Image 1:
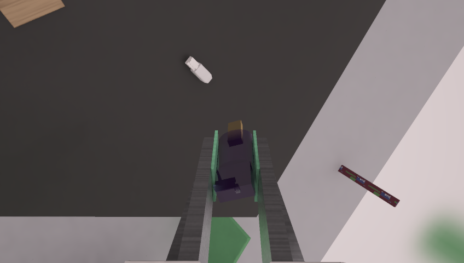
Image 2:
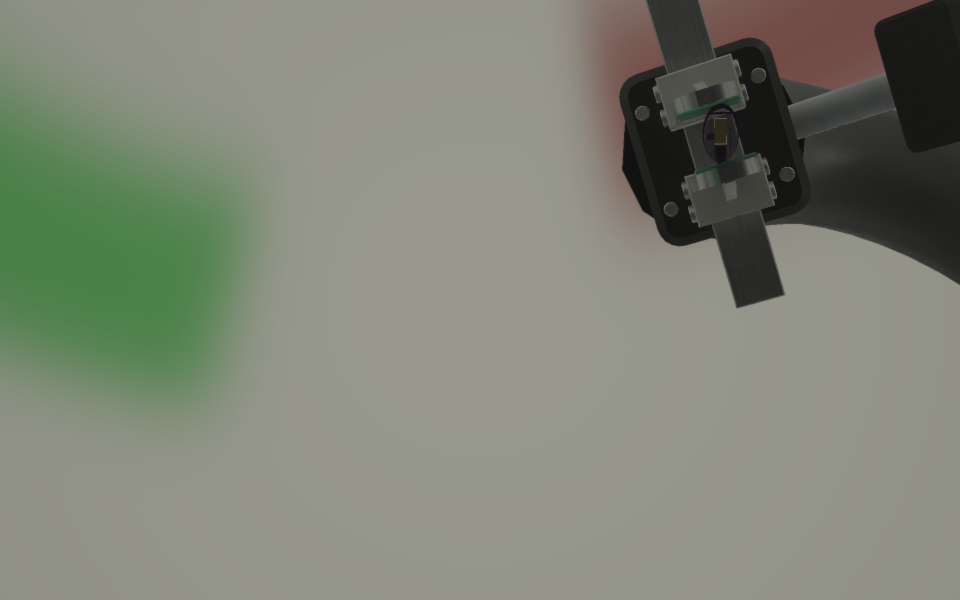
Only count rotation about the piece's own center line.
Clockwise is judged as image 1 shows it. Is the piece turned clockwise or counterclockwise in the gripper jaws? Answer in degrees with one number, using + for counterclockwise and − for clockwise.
17
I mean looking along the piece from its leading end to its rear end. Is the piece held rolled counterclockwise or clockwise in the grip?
Clockwise
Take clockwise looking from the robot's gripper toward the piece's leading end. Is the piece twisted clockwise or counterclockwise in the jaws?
Counterclockwise
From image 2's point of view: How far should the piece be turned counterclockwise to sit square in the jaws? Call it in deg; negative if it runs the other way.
17
